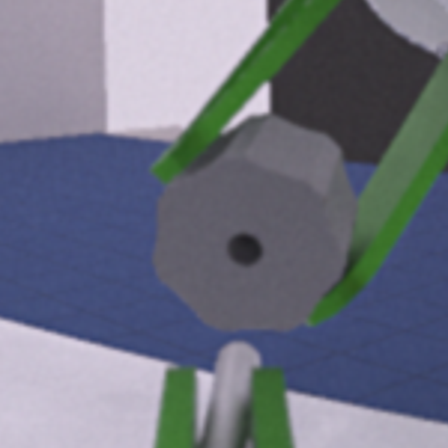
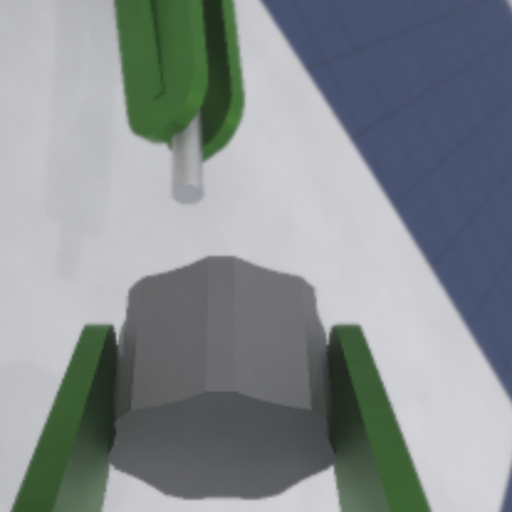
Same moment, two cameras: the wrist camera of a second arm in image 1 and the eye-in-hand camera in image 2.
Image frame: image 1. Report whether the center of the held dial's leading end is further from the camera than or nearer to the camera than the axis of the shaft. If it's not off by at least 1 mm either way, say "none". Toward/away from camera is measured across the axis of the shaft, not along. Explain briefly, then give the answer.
Image 1: leading end at [244, 249], shaft at [238, 360]
Image 2: leading end at [222, 323], shaft at [187, 194]
Let g be the gap along the axis, d the offset away from image 1's camera, and s the offset to the right in image 1
s ≈ -2.3 mm
In image 1 it looks 18.4 mm out along the axis: 0.47 g - 0.88 d - 0.02 s = 18.4
In image 2 it looks 20.8 mm out along the axis: 0.78 g + 0.52 d - 0.35 s = 20.8
Solving: g = 29.2 mm, d = -5.3 mm
=> nearer

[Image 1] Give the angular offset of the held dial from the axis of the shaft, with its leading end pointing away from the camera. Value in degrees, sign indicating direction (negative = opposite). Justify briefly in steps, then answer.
Leading end at [244, 249]
20 mm back along its center line: [266, 205]
If it were straight, that would be at [252, 210]
The difference has a component of 8.3 px nearer to the camera
At about 5.09 px/mm, that's 8.3 / 5.09 = 1.6 mm
Its tail end leans asin(1.6 / 20) = 5° that way, so its leading end points further from the camera
=> 5
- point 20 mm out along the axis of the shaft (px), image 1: [249, 303]
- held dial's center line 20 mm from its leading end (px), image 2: [221, 430]
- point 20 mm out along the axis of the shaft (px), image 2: [190, 286]
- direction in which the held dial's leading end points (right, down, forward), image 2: [0.02, -0.62, 0.79]
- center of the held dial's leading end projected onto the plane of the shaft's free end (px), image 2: [215, 183]
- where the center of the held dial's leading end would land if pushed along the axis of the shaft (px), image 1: [228, 324]
